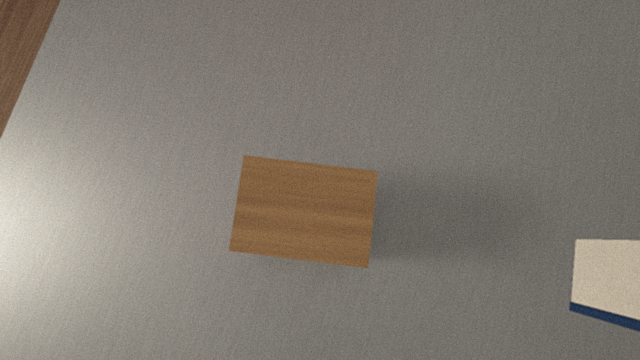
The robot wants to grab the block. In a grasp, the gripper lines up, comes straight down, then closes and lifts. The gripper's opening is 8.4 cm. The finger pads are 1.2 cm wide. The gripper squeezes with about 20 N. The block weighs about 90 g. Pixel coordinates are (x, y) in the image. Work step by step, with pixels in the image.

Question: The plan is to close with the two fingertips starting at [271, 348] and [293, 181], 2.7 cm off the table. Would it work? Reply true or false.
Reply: Way in: a finger hits the block at [275, 166].
Answer: false
